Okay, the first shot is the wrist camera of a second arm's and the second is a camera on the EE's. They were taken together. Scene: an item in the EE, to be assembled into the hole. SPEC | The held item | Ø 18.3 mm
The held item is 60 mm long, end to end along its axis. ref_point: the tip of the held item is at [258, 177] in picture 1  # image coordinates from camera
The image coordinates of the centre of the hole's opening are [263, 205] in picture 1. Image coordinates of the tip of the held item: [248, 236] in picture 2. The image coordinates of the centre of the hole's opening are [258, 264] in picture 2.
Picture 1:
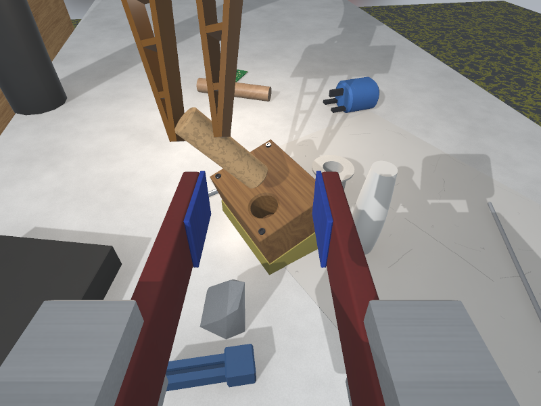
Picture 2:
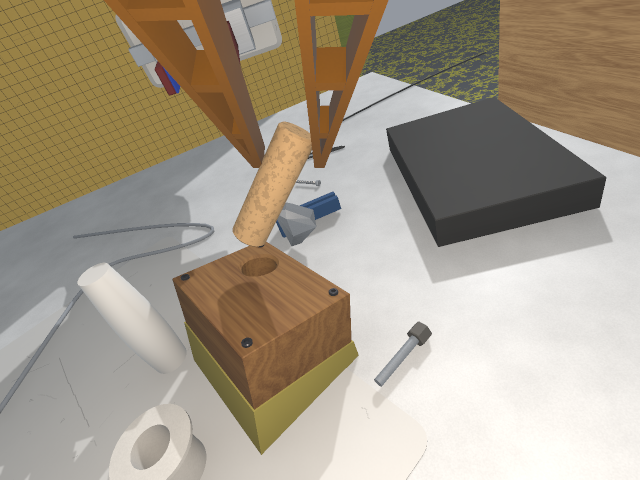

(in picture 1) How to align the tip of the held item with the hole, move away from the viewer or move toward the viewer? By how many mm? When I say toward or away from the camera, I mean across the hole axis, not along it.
5.9 mm toward

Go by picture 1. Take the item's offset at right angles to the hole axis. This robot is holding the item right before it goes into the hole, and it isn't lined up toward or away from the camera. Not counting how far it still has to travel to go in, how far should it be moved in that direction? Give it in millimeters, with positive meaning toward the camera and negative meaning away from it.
+5.9 mm

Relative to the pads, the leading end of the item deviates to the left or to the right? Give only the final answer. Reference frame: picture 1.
right

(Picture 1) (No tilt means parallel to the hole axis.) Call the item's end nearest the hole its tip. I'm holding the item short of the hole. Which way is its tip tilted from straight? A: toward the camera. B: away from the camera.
A

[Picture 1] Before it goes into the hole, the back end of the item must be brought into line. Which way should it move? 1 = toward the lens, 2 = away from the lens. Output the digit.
1

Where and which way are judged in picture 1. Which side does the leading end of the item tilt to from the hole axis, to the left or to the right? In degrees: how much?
28° right

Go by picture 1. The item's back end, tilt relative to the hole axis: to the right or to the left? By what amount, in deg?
28° left
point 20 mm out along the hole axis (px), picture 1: [256, 187]
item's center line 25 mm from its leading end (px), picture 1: [230, 155]
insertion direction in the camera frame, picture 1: [0.21, 0.59, 0.78]
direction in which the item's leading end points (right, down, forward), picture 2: [-0.44, 0.78, 0.44]
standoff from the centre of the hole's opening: 21.8 mm
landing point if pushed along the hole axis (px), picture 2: [255, 271]
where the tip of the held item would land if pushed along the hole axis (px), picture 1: [265, 197]

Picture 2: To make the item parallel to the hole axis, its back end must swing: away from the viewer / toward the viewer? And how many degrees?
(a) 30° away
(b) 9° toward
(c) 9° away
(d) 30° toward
c
